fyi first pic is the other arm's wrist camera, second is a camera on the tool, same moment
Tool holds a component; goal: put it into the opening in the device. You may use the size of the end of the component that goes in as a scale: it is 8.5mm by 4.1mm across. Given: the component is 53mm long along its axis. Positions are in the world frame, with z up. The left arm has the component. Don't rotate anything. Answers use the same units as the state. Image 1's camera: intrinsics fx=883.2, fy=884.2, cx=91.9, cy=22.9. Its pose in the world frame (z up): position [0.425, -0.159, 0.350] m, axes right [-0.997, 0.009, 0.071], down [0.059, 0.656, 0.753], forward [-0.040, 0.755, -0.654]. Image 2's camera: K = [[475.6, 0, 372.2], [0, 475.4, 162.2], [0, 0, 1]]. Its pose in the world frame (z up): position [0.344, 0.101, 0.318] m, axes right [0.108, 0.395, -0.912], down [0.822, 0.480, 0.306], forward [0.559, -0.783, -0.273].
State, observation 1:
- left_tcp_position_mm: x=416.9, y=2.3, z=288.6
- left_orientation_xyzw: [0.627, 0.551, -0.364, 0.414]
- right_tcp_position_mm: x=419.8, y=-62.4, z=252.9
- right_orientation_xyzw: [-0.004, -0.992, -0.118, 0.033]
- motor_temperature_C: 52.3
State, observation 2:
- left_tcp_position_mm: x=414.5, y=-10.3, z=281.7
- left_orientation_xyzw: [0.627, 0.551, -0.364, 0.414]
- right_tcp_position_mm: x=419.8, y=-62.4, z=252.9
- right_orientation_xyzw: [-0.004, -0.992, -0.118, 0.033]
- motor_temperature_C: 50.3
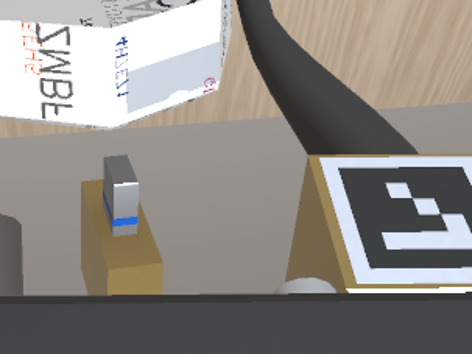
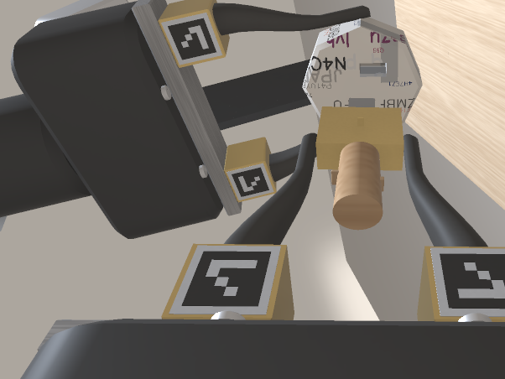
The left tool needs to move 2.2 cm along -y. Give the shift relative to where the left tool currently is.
x=0.0, y=-22.0, z=0.0
